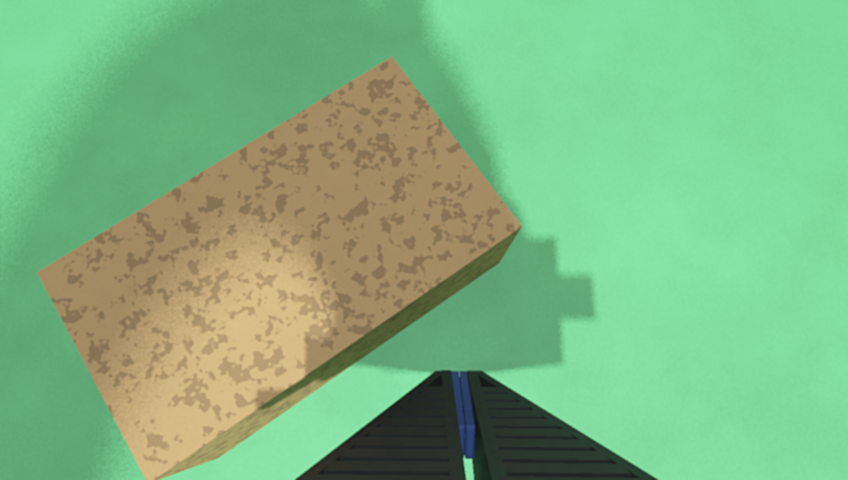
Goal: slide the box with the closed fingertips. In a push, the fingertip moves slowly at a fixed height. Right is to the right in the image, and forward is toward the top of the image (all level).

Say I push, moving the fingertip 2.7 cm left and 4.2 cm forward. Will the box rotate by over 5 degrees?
Yes

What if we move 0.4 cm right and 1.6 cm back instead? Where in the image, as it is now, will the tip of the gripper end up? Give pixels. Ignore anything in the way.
[472, 443]
